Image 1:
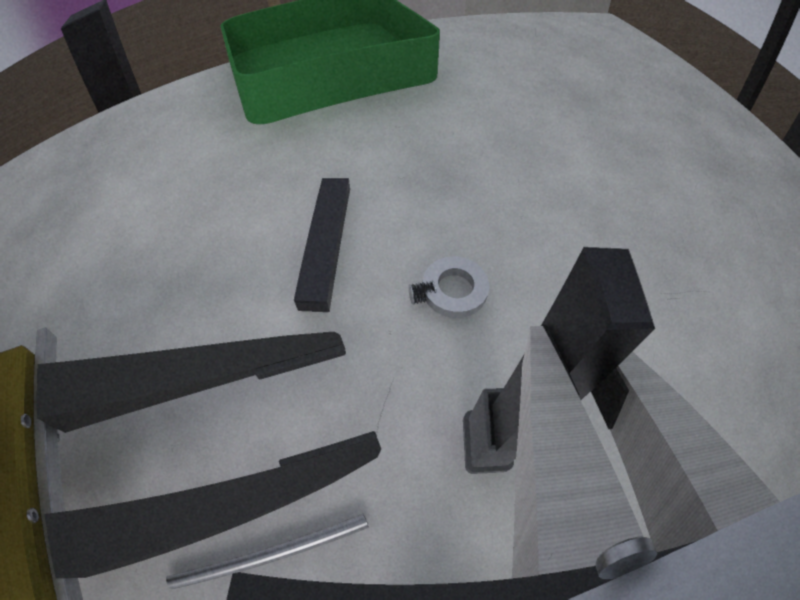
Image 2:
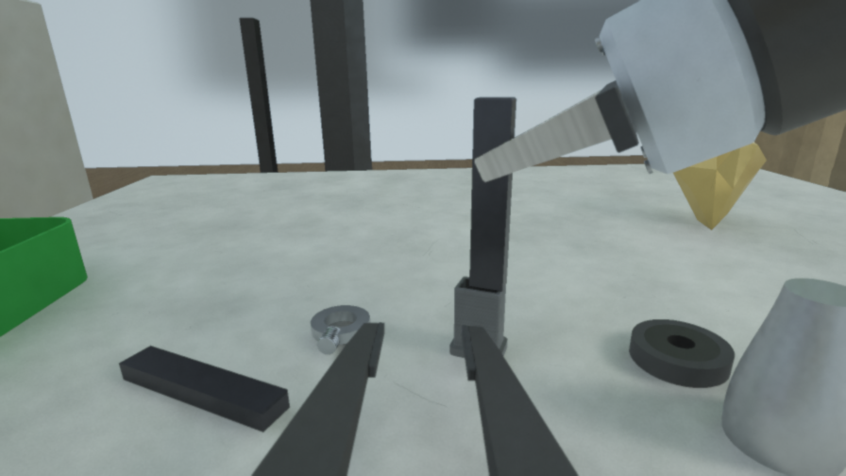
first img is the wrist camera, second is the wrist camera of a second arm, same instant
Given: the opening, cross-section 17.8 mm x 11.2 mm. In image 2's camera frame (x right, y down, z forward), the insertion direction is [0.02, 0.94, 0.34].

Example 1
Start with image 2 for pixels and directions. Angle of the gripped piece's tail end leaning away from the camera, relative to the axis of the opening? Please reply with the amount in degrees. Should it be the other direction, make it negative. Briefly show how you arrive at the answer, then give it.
If it were straight, the gripped piece would be seen about 65° from end-on
It's seen about 65° from end-on
Its tail end leans 65 - 65 = 0°
So: 0
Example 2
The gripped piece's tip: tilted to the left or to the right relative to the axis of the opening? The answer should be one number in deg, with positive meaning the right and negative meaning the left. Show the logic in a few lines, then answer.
Tip at (488, 285)
50 mm back along its center line: (492, 179)
If it were straight, that would be at (491, 179)
The difference has a component of 0.5 px to the right
At about 2.37 px/mm, that's 0.5 / 2.37 = 0.2 mm
Its tail end leans asin(0.2 / 50) = 0° that way
So: 0
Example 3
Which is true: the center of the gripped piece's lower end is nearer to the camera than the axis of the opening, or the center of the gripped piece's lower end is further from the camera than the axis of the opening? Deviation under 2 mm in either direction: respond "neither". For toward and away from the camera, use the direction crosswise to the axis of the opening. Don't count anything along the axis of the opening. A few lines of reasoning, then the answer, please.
Image 2: tip at (488, 285), opening at (480, 284)
Image 1: tip at (507, 428), opening at (506, 417)
Let g be the gap along the axis, d the offset away from image 2's camera, and s the offset to the right in image 2
s ≈ 3.5 mm
In image 2 it looks -0.3 mm out along the axis: 0.9 g + 0.43 d = -0.3
In image 1 it looks -2.6 mm out along the axis: 0.36 g + 0.77 d - 0.52 s = -2.6
Solving: g = 0.2 mm, d = -1.1 mm
So: neither
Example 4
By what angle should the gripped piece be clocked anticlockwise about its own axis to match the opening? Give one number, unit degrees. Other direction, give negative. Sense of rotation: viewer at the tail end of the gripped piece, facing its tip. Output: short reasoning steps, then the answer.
Across its tip, its midline runs from (473, 283) to (503, 288)
Matched to the opening, that would run from (473, 283) to (503, 288)
So it's rolled about 0°
So: 0
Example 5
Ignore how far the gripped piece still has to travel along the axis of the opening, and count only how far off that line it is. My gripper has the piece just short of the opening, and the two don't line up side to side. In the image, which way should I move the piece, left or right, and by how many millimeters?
Left, 3.5 mm
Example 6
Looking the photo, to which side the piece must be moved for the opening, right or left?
Left
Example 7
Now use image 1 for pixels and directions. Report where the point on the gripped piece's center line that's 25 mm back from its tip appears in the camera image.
(527, 404)
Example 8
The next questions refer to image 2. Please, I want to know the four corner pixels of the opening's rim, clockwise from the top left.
(465, 277), (502, 282), (496, 292), (458, 287)
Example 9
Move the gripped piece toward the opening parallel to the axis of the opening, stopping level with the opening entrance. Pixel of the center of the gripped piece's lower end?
(488, 286)
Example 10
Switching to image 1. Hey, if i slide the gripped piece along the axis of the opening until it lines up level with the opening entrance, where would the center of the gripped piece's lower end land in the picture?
(506, 428)
